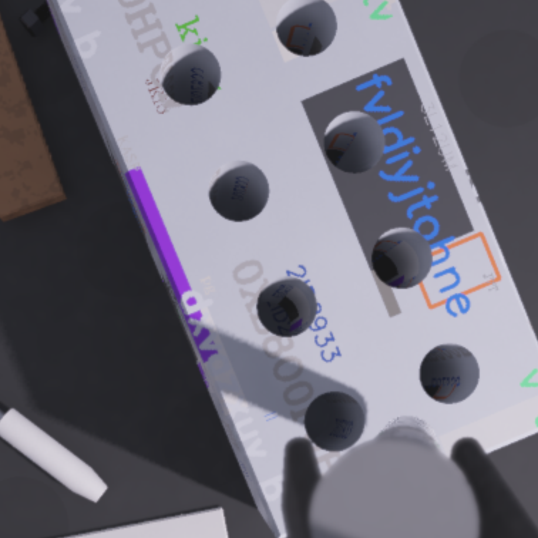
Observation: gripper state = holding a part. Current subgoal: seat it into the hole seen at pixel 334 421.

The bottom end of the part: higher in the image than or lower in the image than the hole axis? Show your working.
Leading end at [407, 442], hole at [334, 421]
Gap along the axis ≈ 8.2 mm
Pushed straight in, it lands at [397, 440]
Its miss has a component of 19.0 px toward the bottom of the picture
Scale that way ≈ 4.44 px/mm
Offset = 19.0 / 4.44 = 4.3 mm
So: lower

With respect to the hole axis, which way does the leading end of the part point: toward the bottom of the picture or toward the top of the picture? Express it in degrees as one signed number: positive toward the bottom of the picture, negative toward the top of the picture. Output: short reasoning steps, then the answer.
Leading end at [407, 442]
50 mm back along its center line: [403, 463]
If it were straight, that would be at [496, 460]
The difference has a component of 3.6 px toward the bottom of the picture
At about 6.46 px/mm, that's 3.6 / 6.46 = 0.6 mm
Its tail end leans asin(0.6 / 50) = 1° that way, so its leading end points toward the top of the picture
So: -1

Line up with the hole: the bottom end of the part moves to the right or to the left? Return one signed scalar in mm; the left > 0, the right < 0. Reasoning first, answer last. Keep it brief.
Leading end at [407, 442], hole at [334, 421]
Gap along the axis ≈ 8.2 mm
Pushed straight in, it lands at [397, 440]
Its miss has a component of 63.5 px to the right
Scale that way ≈ 4.44 px/mm
Offset = 63.5 / 4.44 = 14.3 mm
So: 14.3

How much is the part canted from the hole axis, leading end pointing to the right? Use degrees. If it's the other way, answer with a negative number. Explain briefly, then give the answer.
Leading end at [407, 442]
50 mm back along its center line: [403, 463]
If it were straight, that would be at [496, 460]
The difference has a component of 88.7 px to the left
At about 6.47 px/mm, that's 88.7 / 6.47 = 13.7 mm
Its tail end leans asin(13.7 / 50) = 16° that way, so its leading end points to the right
So: 16
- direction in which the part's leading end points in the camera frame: [0.27, -0.04, 0.96]
